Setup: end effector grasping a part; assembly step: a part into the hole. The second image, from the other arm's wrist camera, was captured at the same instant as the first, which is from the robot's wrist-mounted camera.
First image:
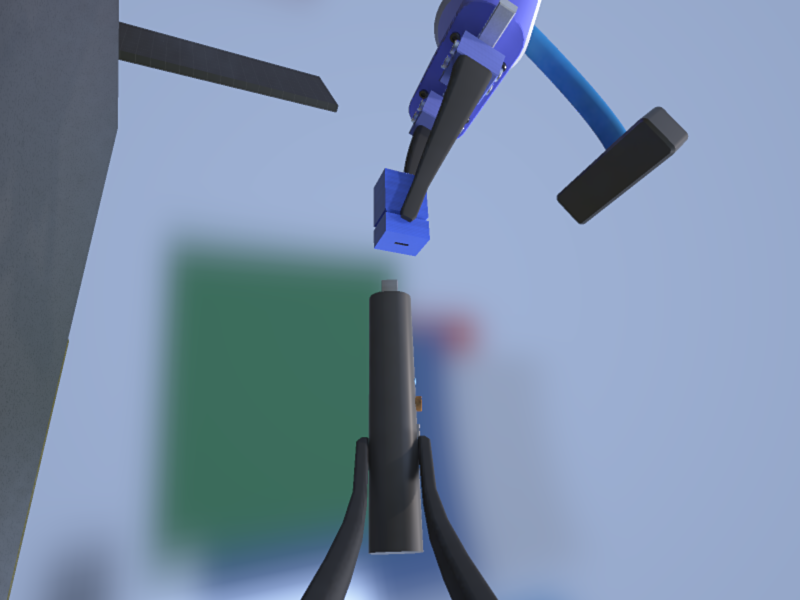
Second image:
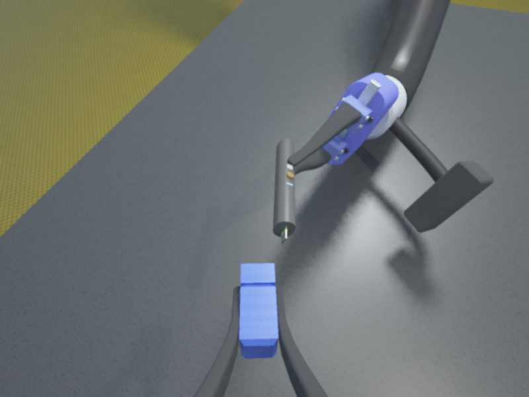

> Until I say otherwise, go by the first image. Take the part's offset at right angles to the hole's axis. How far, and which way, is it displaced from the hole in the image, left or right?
5 mm left
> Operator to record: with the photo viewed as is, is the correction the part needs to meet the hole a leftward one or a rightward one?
Rightward
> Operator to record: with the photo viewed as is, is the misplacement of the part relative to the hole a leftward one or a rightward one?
Leftward
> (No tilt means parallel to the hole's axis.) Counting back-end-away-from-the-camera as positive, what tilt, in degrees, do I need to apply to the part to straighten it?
5 degrees
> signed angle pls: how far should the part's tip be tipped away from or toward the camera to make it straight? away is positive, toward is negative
-5°
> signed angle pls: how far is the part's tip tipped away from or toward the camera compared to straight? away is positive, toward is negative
+5°
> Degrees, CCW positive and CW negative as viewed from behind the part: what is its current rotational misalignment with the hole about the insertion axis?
22°
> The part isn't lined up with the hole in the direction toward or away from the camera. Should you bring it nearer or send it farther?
Farther
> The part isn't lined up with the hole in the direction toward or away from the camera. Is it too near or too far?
Too near
